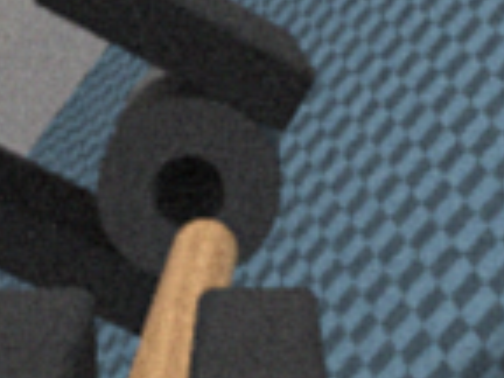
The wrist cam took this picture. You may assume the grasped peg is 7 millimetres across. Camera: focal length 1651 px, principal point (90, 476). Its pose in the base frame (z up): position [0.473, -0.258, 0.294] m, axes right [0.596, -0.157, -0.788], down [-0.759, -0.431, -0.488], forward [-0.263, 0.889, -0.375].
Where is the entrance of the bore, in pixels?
(188, 191)

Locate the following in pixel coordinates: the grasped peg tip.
(205, 252)

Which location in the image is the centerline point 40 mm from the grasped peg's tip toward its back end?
(176, 364)

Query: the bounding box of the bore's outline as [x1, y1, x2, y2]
[151, 155, 225, 227]

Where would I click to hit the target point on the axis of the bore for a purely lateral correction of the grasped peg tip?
(178, 247)

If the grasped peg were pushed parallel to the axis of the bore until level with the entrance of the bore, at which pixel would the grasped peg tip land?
(211, 196)

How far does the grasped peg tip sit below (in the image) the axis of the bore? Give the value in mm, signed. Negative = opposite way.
0.5

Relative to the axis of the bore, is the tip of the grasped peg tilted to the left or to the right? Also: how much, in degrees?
right, 2°

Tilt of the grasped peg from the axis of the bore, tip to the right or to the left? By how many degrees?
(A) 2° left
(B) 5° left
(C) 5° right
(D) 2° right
D

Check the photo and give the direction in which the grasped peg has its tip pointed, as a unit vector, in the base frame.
[0.11, 0.96, -0.27]

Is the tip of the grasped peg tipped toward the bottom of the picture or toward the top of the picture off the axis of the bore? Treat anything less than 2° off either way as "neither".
neither

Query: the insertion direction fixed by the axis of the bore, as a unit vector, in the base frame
[0.10, 0.97, -0.23]
